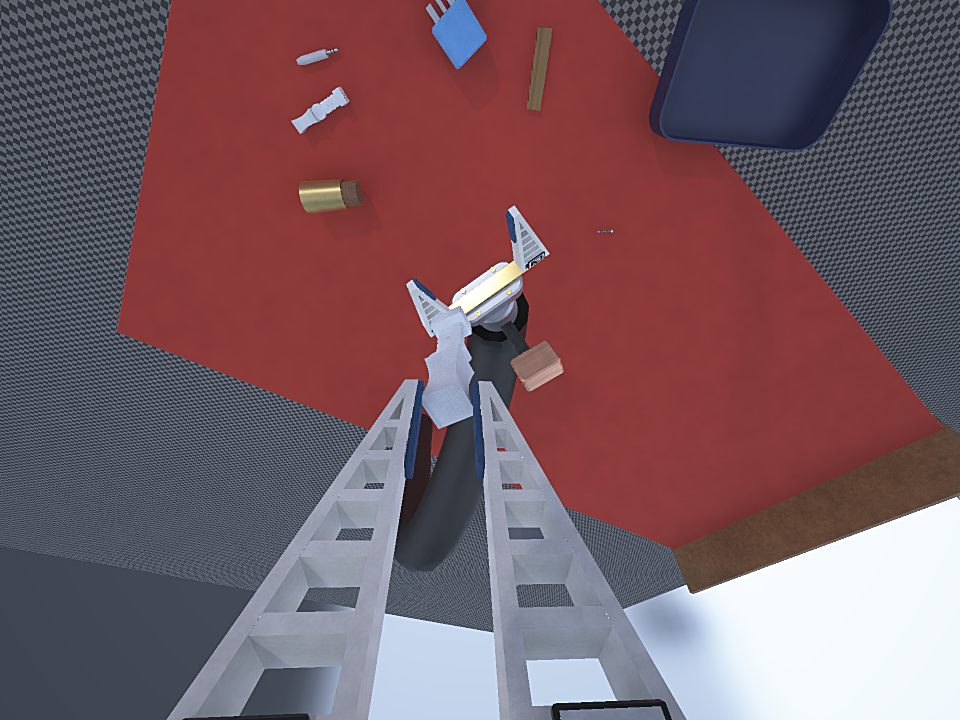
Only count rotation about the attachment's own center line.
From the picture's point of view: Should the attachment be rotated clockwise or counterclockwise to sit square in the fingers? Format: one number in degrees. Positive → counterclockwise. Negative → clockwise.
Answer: -28
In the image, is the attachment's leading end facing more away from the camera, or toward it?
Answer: Away
